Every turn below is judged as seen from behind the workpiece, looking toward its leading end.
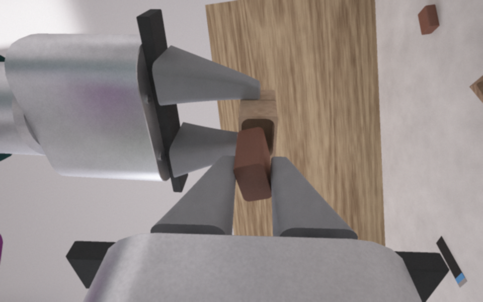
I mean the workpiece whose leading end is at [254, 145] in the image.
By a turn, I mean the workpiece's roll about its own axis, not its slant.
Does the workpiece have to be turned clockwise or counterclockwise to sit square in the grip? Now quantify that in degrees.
Clockwise, 14 degrees
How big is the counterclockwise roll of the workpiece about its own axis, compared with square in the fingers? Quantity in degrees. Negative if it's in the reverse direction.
14
